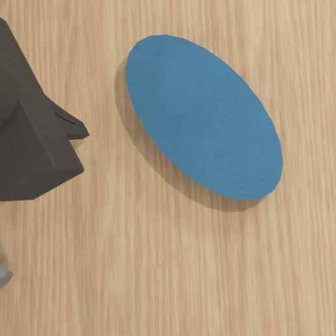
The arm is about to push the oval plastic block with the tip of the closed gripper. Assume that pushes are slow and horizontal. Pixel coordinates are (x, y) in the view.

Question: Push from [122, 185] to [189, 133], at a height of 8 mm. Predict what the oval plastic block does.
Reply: It slides along with almost no turn.
